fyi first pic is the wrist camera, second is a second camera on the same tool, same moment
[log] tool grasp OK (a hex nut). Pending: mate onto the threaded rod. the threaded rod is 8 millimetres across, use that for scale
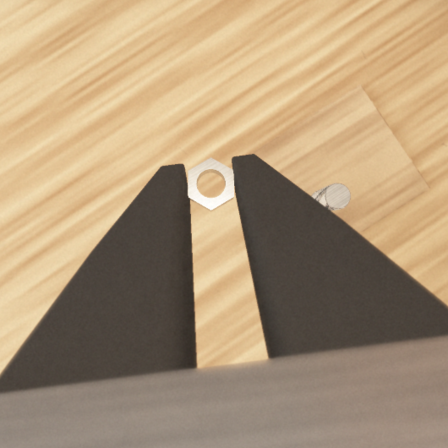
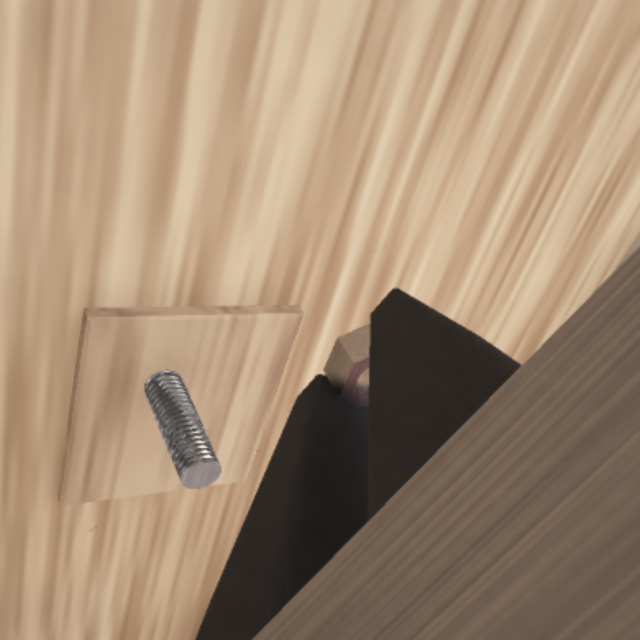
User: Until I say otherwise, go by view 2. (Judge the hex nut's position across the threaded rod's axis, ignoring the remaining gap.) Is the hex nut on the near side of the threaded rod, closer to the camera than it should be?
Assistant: Yes

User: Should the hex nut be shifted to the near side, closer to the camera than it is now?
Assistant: No

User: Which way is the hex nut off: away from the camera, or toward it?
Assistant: toward

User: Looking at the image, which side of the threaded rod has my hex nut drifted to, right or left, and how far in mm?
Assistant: Right, 35.3 mm
